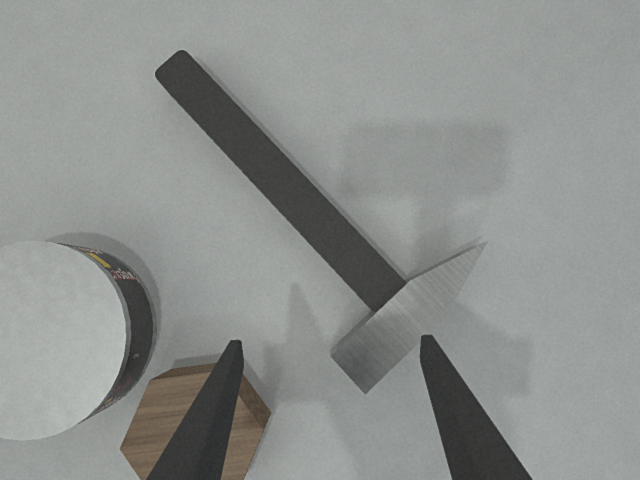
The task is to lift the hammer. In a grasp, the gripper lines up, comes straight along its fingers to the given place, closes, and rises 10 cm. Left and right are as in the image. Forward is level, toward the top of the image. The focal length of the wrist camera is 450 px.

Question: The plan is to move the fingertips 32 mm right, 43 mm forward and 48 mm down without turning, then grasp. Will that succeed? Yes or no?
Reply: No

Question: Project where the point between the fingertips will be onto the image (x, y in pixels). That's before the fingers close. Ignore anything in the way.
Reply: (404, 233)

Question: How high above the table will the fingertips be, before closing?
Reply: 35 mm

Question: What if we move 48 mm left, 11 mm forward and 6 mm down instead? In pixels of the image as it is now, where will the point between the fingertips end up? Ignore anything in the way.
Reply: (189, 312)

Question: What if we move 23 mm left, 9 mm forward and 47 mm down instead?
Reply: (277, 311)

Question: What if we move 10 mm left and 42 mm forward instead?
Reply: (302, 220)

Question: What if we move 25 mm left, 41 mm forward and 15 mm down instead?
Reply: (261, 227)

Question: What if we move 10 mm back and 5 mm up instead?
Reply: (331, 383)

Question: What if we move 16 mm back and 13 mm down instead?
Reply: (331, 390)

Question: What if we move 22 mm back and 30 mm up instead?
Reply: (332, 455)

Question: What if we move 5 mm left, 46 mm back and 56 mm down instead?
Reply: (319, 437)
